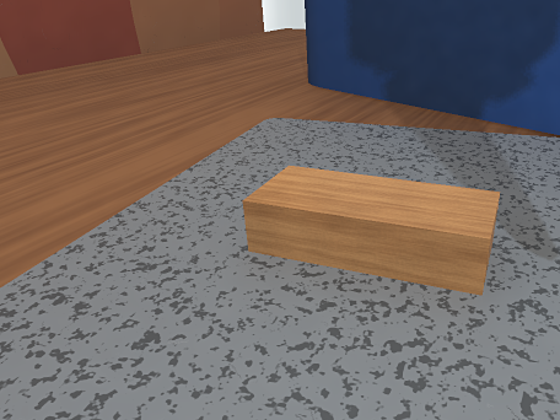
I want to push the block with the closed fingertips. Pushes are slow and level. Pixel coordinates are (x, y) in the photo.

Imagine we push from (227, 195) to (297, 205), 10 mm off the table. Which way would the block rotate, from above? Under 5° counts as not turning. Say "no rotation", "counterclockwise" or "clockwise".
no rotation
